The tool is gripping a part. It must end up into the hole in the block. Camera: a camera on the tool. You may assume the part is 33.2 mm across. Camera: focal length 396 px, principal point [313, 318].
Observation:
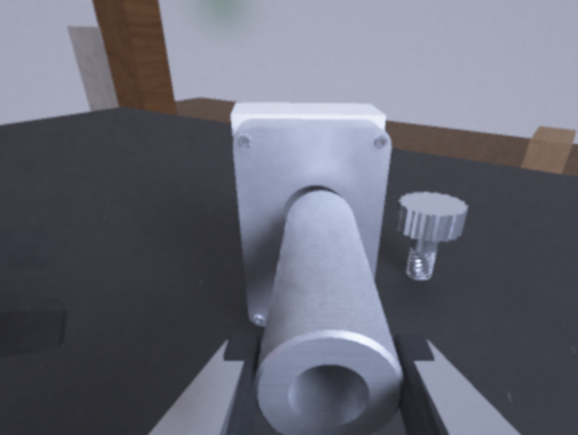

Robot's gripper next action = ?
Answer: Tilt the part's rear end 4° right and 7° away from the camera, pivoting on its tip. Shift the part 2 mm left. Then push it straight in.
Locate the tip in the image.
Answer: [320, 225]
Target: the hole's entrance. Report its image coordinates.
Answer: [314, 218]
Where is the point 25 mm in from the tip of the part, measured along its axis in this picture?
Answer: [321, 243]
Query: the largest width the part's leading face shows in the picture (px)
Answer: 68
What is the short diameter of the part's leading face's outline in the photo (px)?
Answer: 66
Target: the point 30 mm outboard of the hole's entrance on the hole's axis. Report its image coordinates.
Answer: [320, 244]
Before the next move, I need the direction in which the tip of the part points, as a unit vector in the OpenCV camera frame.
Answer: [0.00, -0.51, 0.86]
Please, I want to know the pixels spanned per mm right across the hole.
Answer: 2.0
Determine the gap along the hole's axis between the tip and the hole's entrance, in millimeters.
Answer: 11
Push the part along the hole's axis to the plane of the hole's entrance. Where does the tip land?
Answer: [318, 216]
